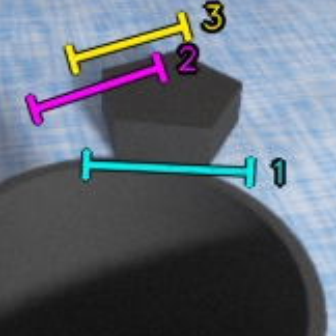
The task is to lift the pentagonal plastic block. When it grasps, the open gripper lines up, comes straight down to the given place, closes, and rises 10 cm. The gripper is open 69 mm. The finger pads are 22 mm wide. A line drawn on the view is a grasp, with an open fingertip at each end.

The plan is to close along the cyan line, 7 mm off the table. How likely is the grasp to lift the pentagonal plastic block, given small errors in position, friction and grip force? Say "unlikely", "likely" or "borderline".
unlikely
